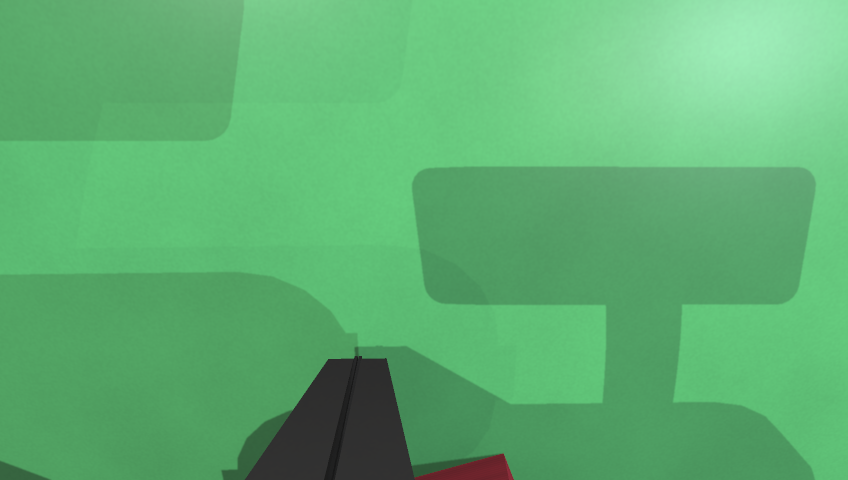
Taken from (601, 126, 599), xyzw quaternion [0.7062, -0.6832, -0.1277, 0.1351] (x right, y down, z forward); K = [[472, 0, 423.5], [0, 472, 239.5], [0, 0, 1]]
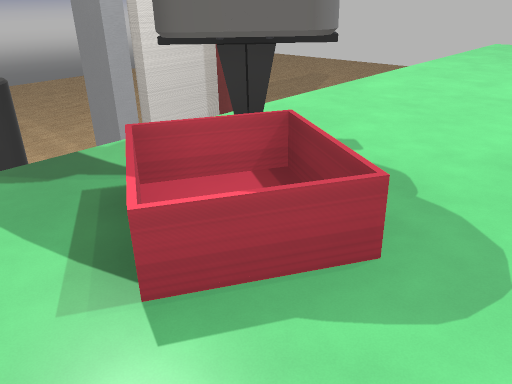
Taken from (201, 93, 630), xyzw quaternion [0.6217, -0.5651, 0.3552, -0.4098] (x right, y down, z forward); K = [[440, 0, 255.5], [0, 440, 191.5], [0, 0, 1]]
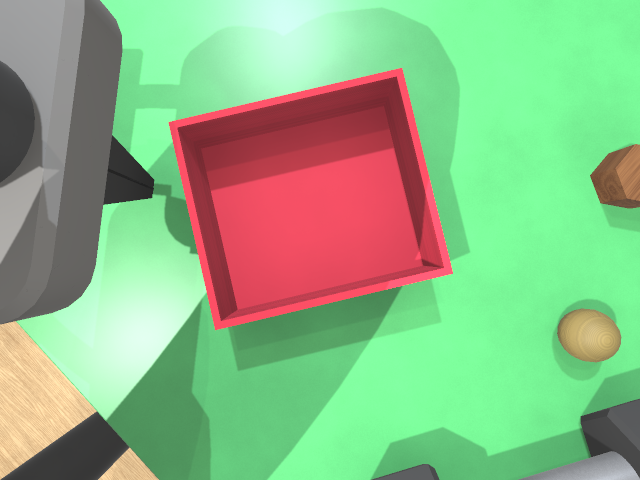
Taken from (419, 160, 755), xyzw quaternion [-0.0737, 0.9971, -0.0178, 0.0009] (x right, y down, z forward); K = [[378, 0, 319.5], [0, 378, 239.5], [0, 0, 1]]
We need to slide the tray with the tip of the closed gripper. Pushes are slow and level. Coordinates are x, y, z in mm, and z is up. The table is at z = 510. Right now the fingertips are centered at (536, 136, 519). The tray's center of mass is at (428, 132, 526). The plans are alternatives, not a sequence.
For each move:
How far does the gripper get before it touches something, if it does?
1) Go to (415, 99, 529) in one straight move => About 24 mm
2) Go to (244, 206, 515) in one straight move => About 28 mm
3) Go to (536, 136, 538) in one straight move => All the way
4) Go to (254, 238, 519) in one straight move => About 31 mm
